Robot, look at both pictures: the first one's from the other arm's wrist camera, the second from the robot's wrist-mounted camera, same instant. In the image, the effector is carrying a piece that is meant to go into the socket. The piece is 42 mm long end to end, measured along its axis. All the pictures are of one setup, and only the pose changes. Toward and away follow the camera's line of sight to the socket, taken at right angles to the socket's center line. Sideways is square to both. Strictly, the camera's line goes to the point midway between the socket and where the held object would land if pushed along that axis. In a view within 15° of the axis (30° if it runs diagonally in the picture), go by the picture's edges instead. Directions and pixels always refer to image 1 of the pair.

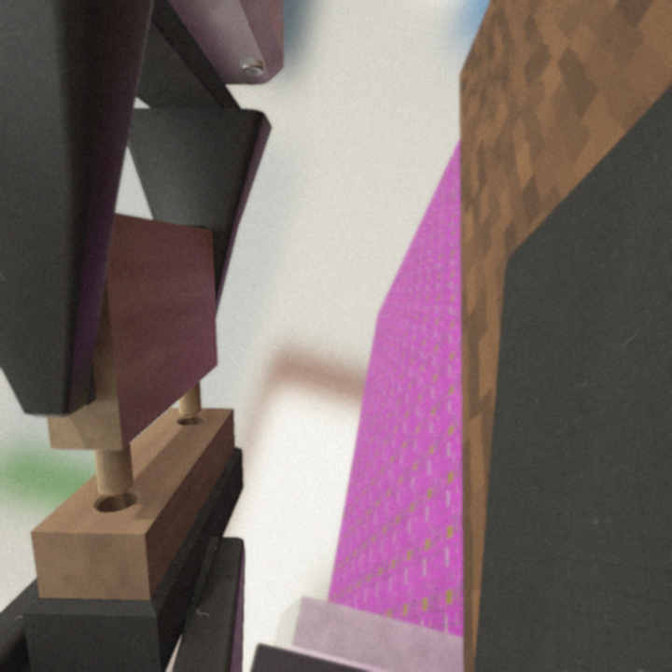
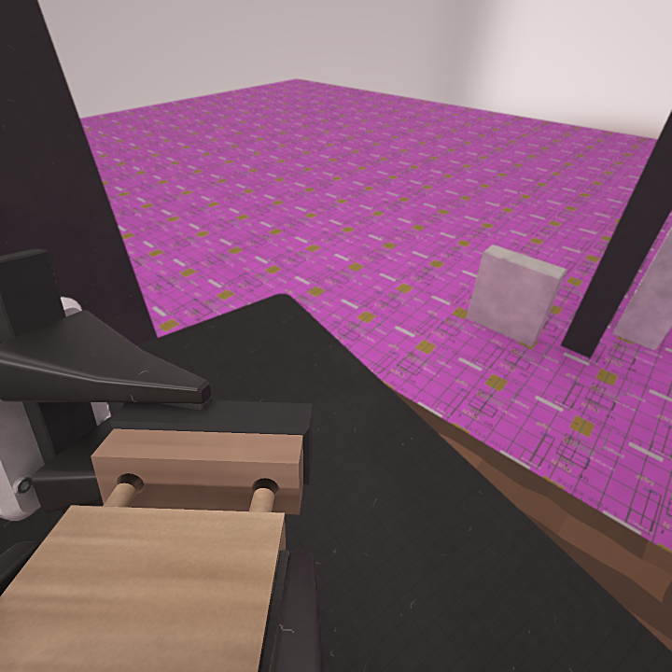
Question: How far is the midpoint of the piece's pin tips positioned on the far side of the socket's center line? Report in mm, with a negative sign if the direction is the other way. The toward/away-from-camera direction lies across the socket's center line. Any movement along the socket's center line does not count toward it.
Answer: 0.0
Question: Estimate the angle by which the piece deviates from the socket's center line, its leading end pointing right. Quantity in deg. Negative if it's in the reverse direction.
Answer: 0
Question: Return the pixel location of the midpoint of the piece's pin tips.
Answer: [161, 443]

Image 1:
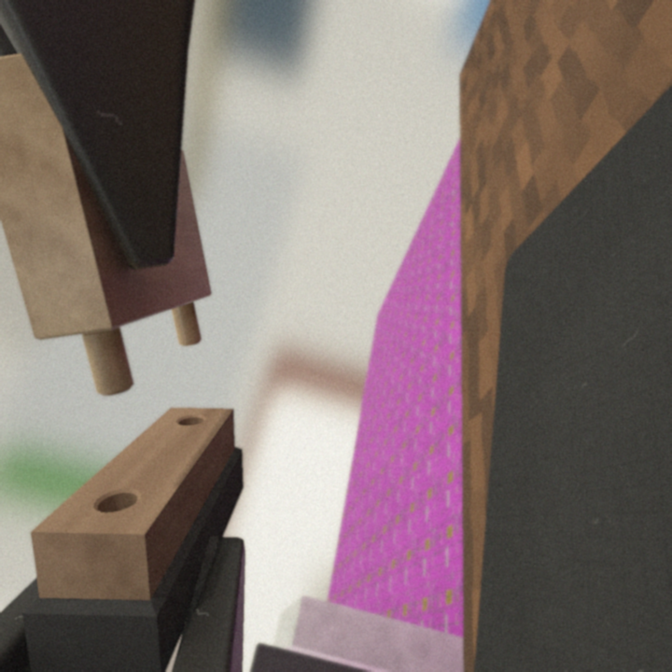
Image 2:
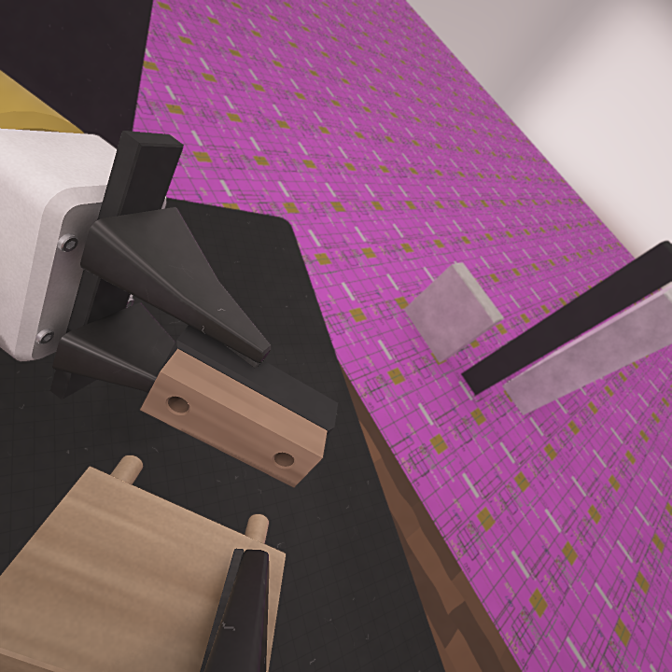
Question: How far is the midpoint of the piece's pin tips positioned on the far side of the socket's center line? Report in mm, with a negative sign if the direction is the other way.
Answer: -2.3
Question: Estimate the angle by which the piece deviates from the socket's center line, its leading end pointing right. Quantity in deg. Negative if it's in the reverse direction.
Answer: 8
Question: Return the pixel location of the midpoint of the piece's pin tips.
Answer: [161, 363]

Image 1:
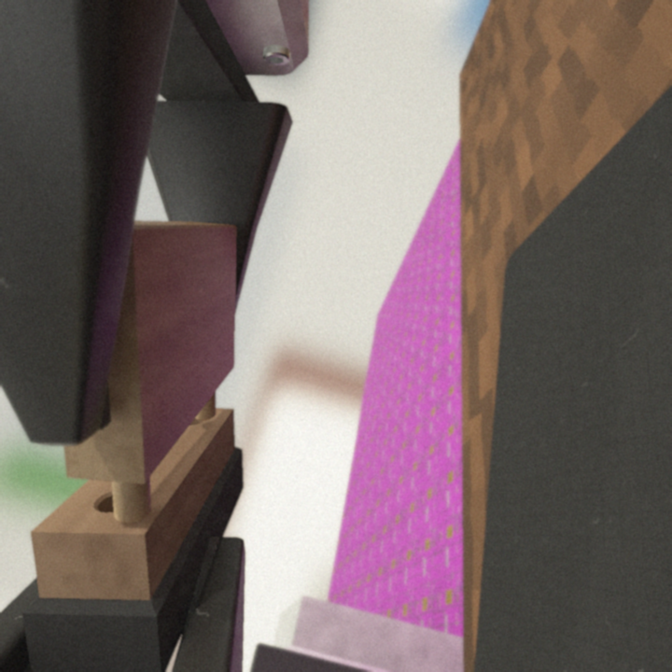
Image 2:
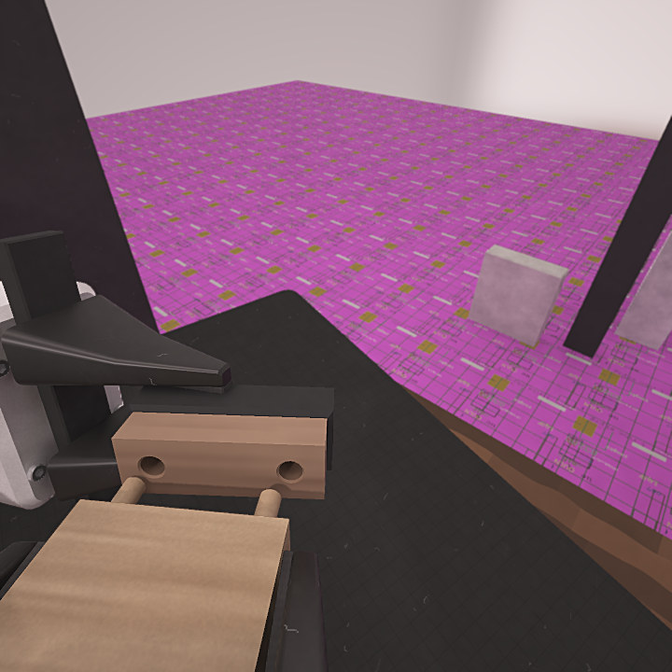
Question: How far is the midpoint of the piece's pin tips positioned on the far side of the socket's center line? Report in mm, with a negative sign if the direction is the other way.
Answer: -5.6
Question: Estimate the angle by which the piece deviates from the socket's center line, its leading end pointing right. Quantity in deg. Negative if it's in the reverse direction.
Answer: -2
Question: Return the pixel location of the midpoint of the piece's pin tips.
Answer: [176, 455]

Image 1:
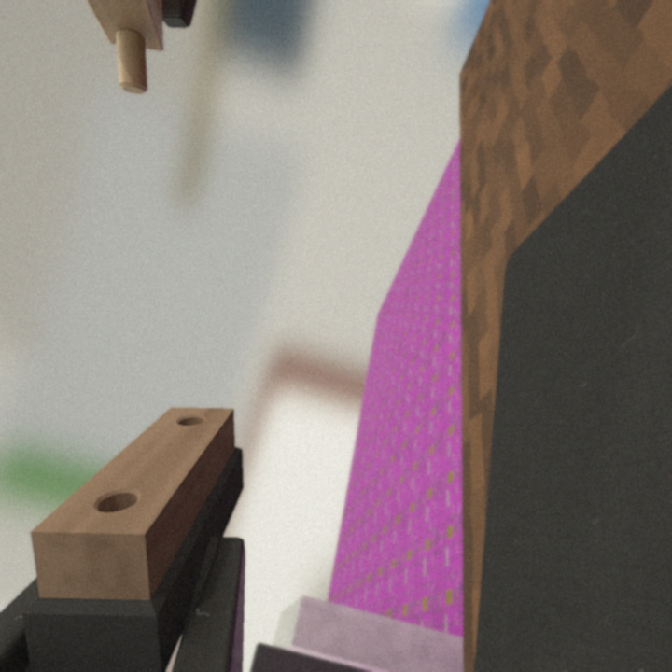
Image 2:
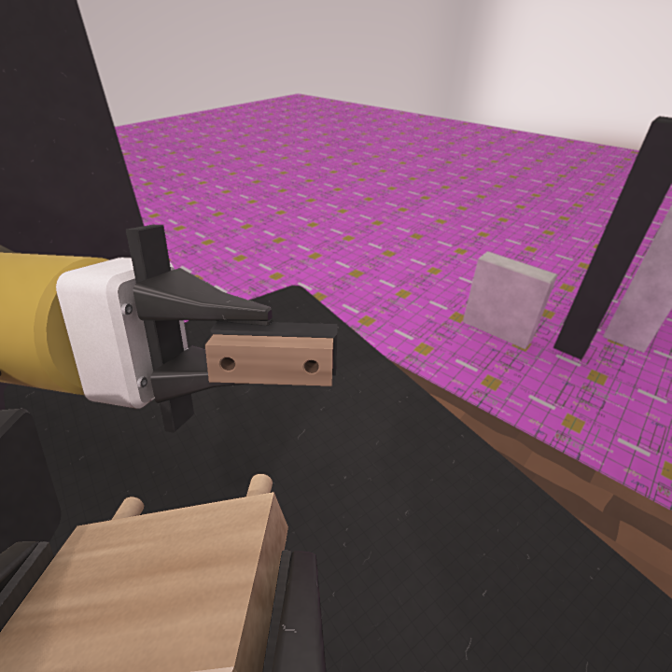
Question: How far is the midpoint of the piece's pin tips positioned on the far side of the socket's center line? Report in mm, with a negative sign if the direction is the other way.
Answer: -4.8
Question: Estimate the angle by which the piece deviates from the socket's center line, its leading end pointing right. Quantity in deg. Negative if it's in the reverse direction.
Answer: -1
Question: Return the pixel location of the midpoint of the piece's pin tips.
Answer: [112, 52]

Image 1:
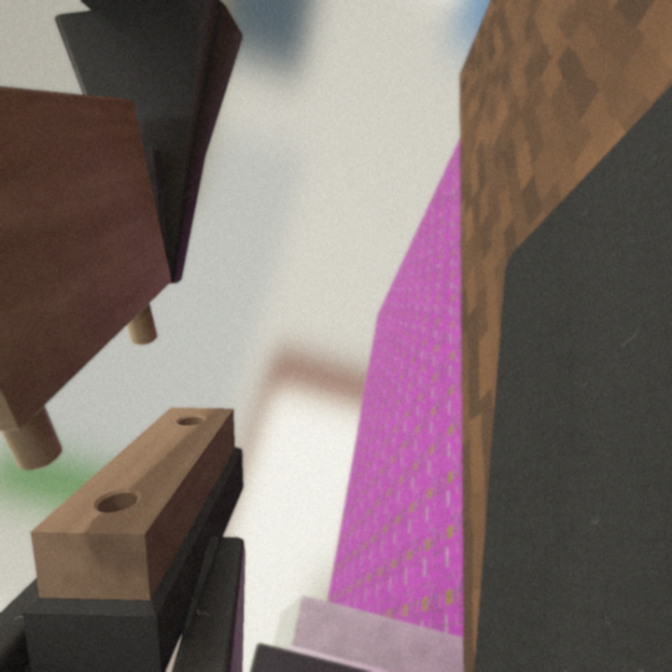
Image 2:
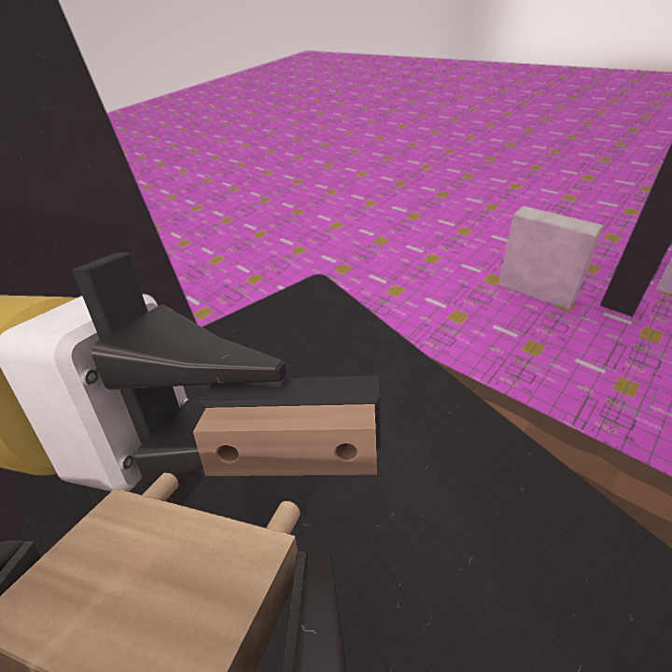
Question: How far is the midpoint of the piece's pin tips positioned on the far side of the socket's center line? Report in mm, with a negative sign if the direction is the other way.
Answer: -7.7
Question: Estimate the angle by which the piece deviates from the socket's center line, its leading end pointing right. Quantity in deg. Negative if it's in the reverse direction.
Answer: 9
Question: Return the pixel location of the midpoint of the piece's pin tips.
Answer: [104, 387]
